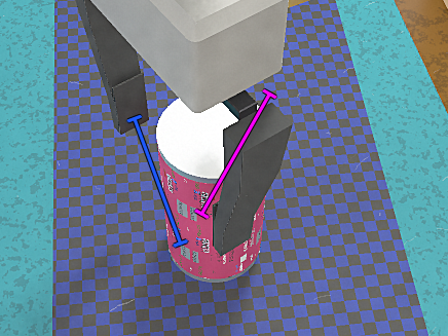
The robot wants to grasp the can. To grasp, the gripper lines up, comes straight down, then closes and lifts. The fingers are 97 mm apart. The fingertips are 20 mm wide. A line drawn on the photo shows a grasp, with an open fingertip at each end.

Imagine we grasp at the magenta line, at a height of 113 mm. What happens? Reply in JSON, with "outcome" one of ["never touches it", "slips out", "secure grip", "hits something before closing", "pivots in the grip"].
{"outcome": "secure grip"}
